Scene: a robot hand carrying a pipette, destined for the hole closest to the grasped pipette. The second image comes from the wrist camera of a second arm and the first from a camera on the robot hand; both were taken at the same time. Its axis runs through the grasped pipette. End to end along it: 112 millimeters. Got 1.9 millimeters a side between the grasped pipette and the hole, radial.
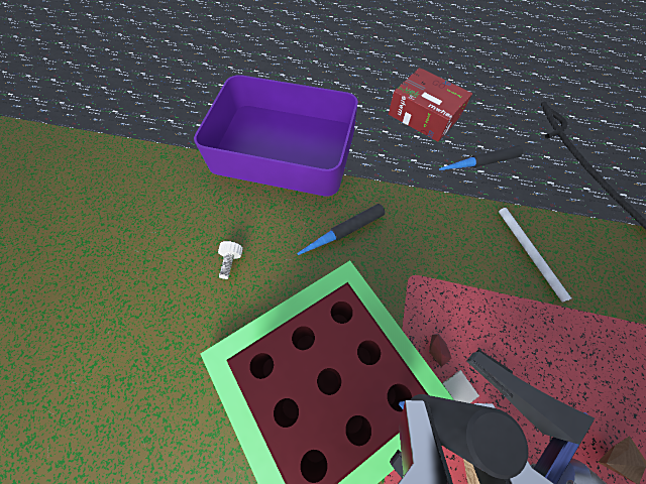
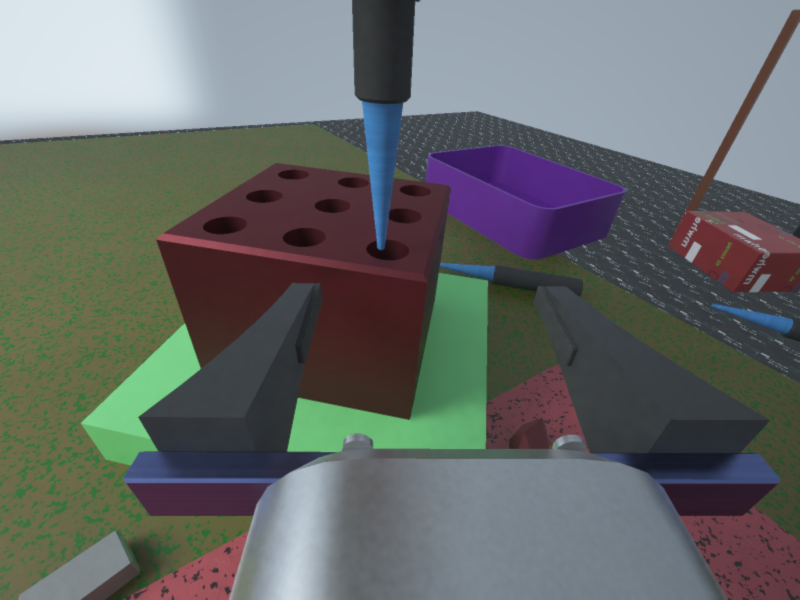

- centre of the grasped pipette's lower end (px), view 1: (401, 404)
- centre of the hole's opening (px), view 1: (399, 397)
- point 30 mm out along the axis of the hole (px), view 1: (413, 400)
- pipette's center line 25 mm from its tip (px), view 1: (411, 408)
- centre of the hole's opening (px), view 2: (387, 249)
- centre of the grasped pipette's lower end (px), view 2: (381, 247)
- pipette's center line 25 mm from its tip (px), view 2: (381, 175)
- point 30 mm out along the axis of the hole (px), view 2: (392, 163)
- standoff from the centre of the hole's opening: 0.0018 m
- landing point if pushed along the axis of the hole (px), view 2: (381, 252)
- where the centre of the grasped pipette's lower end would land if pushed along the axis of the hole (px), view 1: (400, 403)
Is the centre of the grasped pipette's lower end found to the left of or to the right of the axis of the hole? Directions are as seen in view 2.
left
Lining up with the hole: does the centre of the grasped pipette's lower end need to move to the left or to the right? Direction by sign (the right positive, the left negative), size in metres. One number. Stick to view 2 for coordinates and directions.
0.0023
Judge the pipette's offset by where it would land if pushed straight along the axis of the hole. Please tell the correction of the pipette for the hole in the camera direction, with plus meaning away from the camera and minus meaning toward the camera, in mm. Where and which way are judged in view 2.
+2.4 mm
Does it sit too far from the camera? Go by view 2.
No.
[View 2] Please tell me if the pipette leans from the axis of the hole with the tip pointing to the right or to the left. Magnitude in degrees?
1 deg right
